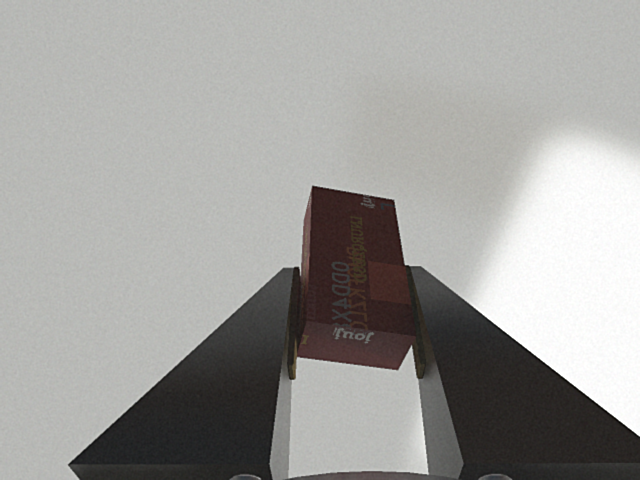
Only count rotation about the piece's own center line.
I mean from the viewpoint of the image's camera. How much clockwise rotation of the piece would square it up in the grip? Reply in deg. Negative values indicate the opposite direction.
-13
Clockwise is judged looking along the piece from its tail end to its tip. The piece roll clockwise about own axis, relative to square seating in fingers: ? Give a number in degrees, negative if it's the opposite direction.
13
